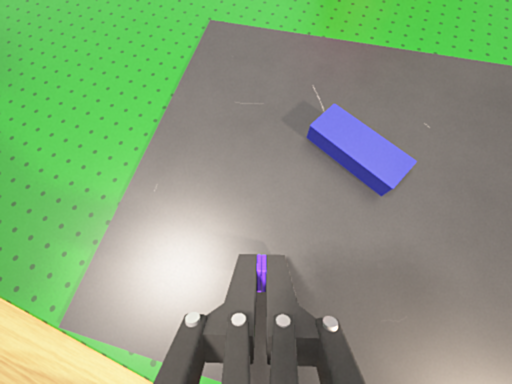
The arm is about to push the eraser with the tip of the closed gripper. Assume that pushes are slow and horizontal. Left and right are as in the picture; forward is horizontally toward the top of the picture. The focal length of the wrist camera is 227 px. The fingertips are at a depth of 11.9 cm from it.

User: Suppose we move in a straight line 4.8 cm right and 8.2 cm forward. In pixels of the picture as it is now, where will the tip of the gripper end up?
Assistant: (334, 131)

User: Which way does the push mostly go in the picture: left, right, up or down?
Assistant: up

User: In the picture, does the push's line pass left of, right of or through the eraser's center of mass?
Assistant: Left of it

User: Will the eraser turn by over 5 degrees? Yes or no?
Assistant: Yes

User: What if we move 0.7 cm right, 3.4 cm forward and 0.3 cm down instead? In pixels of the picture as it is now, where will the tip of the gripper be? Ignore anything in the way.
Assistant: (273, 203)

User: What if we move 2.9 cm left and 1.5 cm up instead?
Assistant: (198, 262)
